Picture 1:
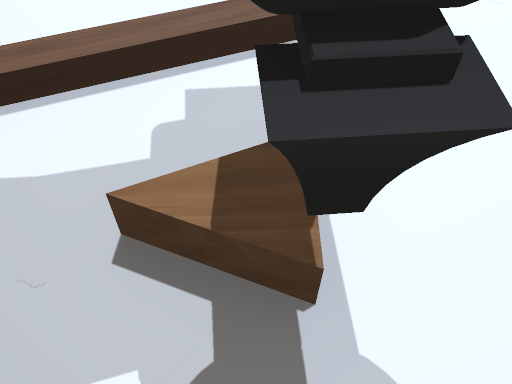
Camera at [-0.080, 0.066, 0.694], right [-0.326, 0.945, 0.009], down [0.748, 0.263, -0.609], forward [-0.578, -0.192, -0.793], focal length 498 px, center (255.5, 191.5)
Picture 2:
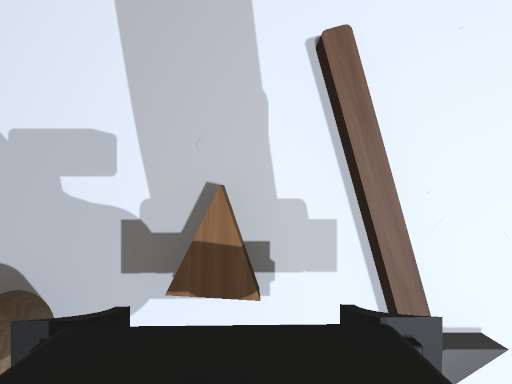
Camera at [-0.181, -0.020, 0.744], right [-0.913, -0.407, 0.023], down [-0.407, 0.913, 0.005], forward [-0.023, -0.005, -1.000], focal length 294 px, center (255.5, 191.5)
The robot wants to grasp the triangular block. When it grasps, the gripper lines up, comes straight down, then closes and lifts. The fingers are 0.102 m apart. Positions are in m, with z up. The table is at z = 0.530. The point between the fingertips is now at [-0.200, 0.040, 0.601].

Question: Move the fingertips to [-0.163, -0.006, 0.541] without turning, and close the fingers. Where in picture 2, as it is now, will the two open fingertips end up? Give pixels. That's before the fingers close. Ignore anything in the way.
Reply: [142, 198] and [291, 198]

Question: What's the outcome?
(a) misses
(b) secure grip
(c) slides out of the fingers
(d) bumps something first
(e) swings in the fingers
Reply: b
